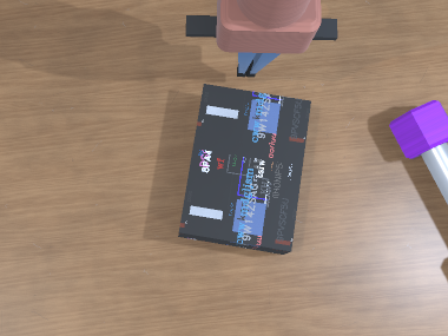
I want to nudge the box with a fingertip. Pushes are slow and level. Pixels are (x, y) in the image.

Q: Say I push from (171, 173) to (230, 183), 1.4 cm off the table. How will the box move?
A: It slides, and turns counterclockwise by about 15° (seen from above).
